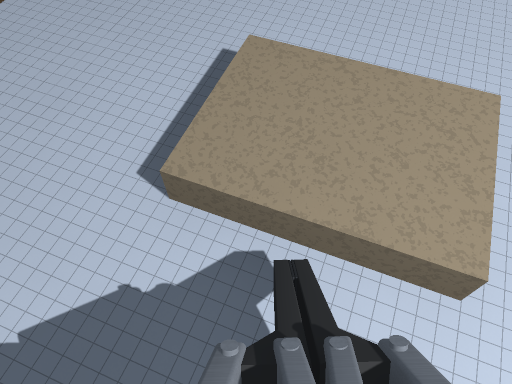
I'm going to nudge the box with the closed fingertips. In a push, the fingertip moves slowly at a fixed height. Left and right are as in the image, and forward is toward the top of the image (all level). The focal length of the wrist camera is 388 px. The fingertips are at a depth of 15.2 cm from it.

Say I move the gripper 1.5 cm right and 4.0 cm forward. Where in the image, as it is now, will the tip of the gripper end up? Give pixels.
(320, 190)

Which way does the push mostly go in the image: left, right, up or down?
up

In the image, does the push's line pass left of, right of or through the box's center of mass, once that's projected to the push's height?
Through it

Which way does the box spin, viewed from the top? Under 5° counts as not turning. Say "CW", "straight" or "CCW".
straight
